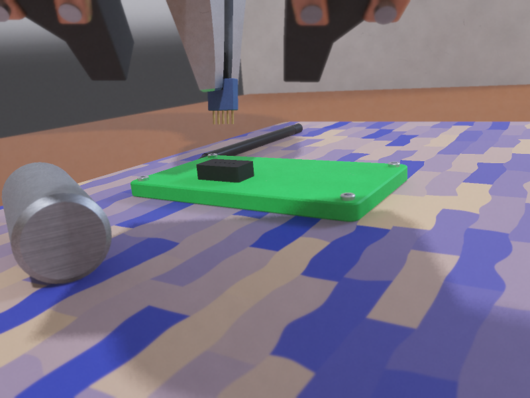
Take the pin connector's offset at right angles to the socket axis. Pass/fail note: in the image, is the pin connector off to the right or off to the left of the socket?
Off to the right

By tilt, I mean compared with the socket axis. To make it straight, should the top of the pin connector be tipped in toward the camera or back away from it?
It should be tipped 7 degrees in toward the camera.

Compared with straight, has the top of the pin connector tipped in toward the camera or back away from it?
It has tipped 7 degrees back away from the camera.

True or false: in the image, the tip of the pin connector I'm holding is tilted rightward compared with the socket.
False

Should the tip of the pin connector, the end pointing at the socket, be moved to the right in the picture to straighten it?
Yes

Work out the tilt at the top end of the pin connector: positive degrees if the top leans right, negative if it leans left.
+4°
